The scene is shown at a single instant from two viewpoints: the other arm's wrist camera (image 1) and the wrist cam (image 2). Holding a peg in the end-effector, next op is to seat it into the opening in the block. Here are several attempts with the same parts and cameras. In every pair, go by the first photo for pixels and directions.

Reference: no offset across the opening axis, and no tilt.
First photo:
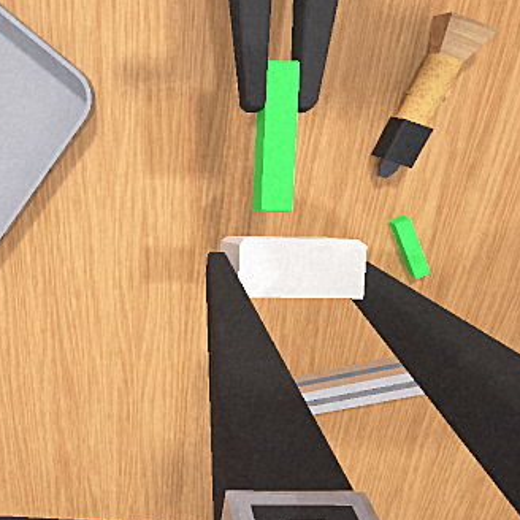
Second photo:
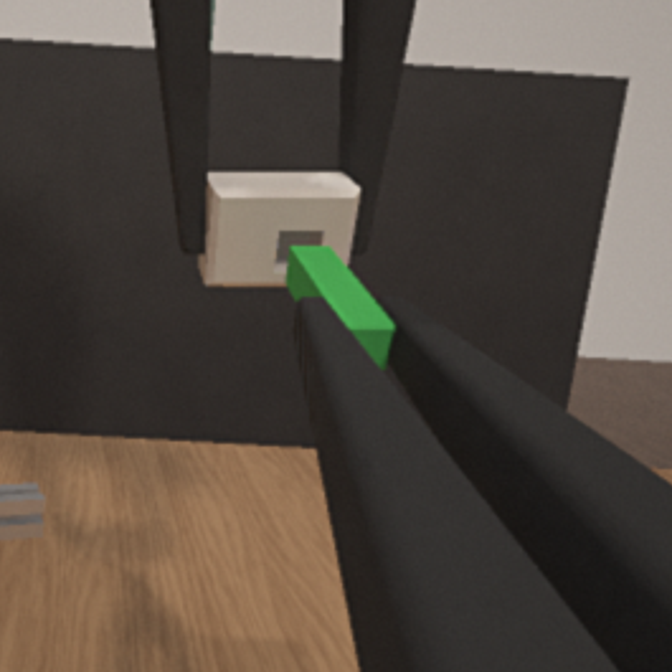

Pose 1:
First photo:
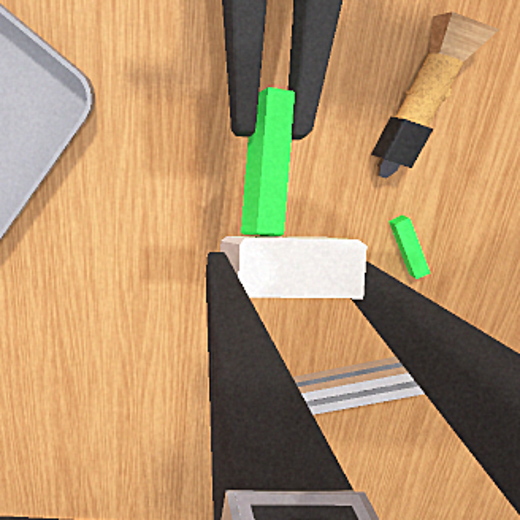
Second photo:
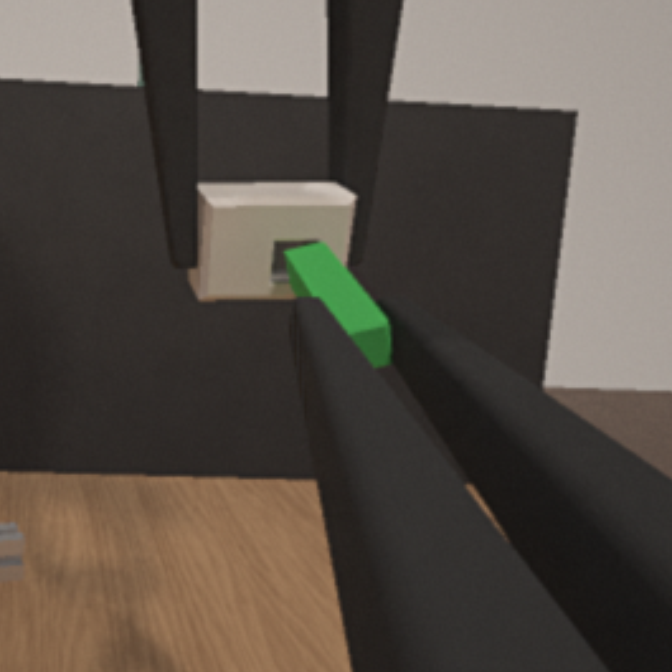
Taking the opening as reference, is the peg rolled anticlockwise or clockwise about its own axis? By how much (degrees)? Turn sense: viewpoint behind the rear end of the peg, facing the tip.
15° anticlockwise

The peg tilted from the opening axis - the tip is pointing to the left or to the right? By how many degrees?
2° left

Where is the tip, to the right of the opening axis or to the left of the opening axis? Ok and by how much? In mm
2.6 mm left

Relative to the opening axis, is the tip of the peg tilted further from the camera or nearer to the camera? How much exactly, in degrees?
4° nearer

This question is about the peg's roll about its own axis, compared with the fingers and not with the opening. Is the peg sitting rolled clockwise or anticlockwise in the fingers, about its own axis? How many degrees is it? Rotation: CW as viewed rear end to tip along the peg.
15° anticlockwise

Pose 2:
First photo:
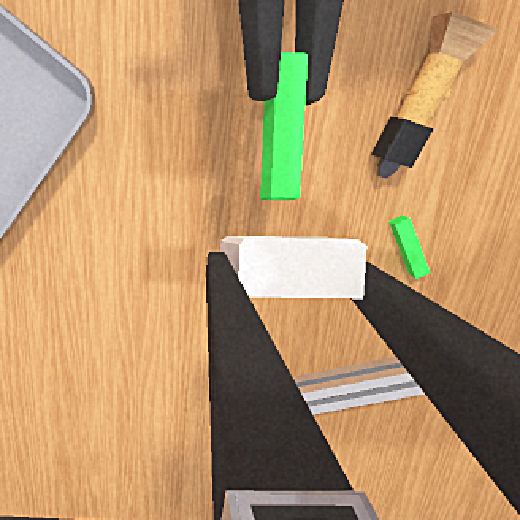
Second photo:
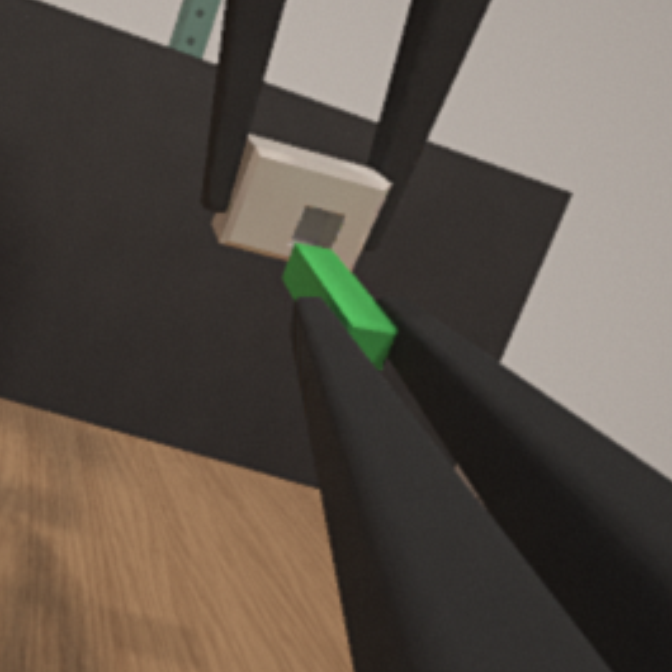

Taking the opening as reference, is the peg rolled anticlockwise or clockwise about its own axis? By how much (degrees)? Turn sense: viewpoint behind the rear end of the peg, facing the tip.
4° anticlockwise

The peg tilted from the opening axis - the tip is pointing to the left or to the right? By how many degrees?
0°

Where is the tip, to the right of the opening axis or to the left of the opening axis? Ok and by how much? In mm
2.1 mm right

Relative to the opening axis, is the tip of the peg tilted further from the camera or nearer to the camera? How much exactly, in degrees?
0°

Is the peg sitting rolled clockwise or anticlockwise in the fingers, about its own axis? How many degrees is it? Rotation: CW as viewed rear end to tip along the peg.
11° clockwise
